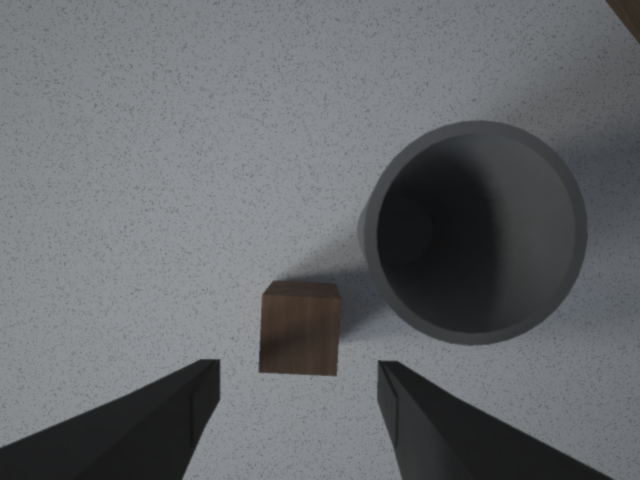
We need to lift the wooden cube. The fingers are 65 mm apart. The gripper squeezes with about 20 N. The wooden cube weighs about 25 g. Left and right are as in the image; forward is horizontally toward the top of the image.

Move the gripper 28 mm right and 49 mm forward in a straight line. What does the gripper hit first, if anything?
The cup
